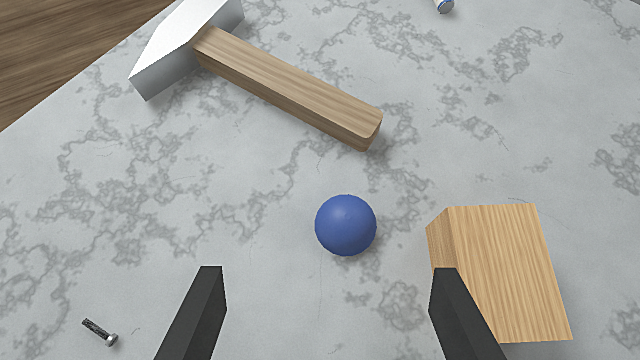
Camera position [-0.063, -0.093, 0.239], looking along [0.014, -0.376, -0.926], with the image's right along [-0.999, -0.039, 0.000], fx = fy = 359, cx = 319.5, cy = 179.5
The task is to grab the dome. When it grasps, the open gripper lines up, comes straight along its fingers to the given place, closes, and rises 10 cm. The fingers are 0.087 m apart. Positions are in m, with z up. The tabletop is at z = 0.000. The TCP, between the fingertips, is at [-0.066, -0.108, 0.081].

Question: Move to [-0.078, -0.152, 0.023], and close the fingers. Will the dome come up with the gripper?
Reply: No.
